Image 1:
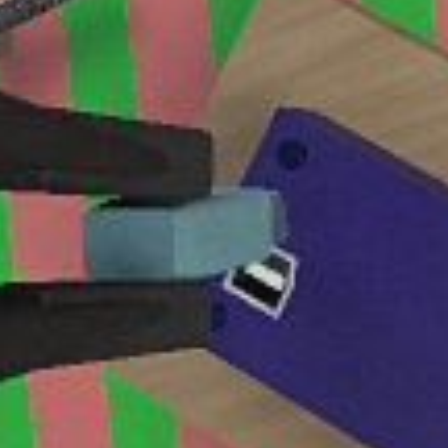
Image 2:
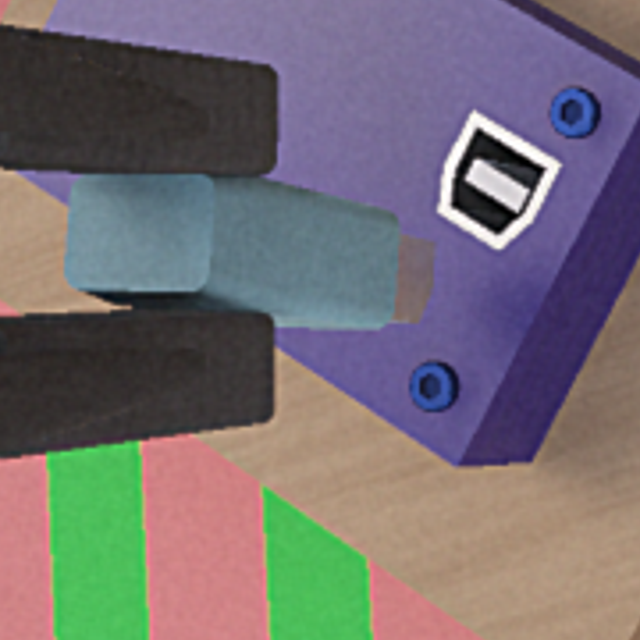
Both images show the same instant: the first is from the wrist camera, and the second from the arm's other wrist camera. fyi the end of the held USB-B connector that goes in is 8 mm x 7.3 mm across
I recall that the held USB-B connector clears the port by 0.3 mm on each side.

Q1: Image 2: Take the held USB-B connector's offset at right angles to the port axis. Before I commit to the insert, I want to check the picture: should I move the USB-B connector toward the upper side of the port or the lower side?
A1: Move it toward the upper side in the picture.
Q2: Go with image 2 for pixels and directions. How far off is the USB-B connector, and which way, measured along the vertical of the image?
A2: 10 mm toward the bottom
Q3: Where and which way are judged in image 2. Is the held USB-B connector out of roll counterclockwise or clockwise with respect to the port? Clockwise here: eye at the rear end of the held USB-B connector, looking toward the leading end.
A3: Counterclockwise
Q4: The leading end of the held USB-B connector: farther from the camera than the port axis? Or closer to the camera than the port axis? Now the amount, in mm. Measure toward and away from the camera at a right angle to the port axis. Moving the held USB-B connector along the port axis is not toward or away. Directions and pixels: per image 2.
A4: 3 mm farther
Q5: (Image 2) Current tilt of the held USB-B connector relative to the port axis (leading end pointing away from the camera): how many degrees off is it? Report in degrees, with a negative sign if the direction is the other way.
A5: 1
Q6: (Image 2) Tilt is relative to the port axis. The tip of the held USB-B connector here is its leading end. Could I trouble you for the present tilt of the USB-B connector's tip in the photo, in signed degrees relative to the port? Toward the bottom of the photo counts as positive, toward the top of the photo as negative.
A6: +3°
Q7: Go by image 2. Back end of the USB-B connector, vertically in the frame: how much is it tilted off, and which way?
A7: 3°, up
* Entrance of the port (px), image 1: [263, 275]
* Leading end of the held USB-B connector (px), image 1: [262, 216]
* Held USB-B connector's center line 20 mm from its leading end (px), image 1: [197, 229]
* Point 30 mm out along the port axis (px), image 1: [171, 291]
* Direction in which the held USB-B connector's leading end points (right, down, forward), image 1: [0.24, -0.09, 0.97]
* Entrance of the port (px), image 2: [492, 184]
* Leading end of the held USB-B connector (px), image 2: [394, 282]
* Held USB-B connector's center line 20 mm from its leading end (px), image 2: [271, 258]
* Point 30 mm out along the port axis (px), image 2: [311, 154]
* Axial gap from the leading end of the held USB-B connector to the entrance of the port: 10 mm
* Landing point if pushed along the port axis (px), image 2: [448, 286]
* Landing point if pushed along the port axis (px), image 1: [288, 214]
